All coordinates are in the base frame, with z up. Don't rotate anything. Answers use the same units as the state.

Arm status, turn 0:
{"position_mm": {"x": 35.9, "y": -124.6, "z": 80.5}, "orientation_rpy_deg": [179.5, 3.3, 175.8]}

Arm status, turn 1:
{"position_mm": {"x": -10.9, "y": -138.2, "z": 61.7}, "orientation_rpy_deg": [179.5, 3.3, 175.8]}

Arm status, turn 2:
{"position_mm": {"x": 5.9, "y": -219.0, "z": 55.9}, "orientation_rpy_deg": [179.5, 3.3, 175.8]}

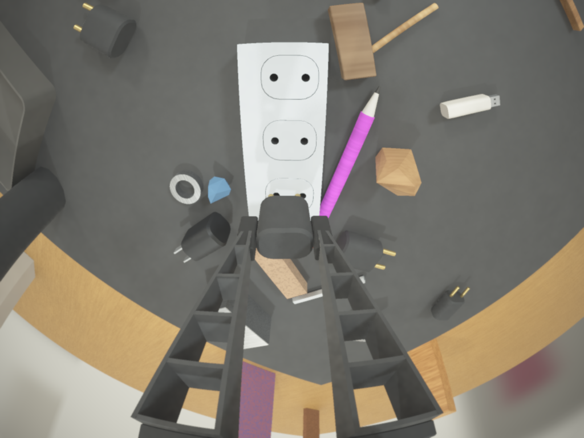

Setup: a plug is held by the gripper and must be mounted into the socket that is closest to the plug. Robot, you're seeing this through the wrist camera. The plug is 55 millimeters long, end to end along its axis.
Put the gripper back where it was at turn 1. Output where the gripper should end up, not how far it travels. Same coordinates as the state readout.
{"x": -10.9, "y": -138.2, "z": 61.7}

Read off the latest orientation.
[179.5, 3.3, 175.8]
